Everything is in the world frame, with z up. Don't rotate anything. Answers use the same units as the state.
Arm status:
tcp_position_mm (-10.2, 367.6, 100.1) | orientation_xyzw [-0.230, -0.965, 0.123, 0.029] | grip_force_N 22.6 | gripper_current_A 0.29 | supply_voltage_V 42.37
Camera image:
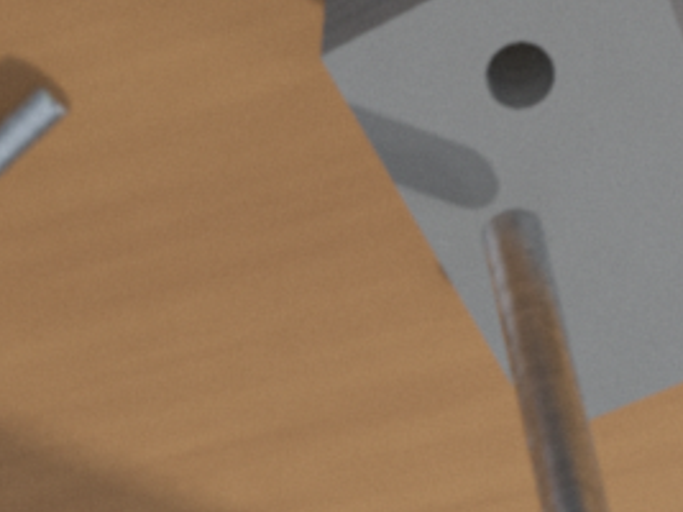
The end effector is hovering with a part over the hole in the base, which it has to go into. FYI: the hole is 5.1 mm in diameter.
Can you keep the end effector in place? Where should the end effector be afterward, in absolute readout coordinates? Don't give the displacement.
(-10.2, 367.6, 100.1)
